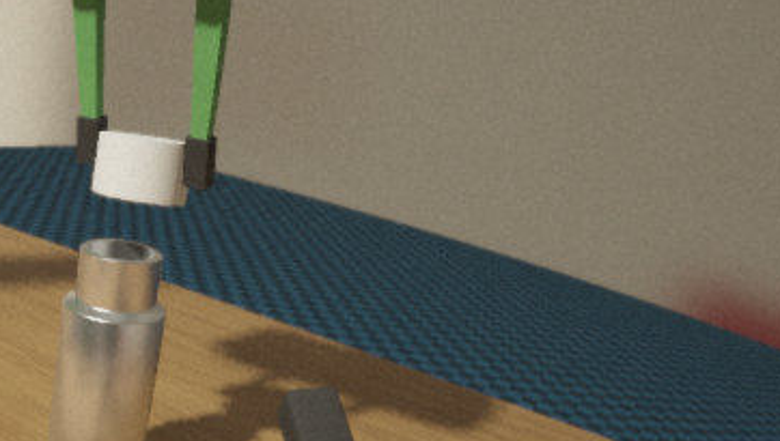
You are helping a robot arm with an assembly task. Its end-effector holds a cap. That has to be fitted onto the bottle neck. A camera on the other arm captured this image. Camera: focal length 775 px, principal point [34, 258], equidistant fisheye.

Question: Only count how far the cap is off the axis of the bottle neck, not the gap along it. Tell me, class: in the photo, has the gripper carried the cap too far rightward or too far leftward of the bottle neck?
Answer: It has carried it too far rightward.
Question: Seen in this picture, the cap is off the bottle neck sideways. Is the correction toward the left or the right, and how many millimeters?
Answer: Toward the left, 3.4 mm
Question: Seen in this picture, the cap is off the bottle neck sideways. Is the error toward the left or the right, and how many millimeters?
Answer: Toward the right, 3.4 mm
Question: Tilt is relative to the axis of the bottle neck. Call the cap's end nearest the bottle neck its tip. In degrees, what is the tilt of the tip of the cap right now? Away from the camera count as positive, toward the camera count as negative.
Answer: -5°
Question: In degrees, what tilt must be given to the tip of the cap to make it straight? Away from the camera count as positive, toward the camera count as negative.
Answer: +5°
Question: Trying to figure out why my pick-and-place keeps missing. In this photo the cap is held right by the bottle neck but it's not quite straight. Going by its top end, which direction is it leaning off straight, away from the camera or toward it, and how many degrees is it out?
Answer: Away from the camera, 5°
